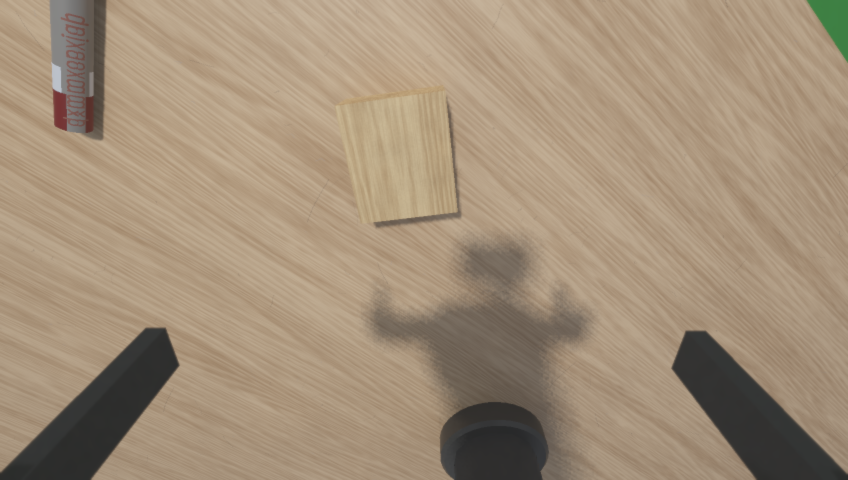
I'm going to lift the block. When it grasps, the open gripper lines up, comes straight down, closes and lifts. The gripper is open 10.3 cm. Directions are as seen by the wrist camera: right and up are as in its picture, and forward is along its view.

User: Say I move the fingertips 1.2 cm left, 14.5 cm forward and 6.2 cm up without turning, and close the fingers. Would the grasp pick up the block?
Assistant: Yes

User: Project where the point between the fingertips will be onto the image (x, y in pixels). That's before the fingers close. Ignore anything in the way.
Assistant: [403, 170]

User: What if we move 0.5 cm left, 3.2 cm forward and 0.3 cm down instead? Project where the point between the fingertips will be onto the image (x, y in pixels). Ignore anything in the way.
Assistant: [408, 326]

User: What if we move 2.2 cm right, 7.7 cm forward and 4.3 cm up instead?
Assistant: [478, 188]
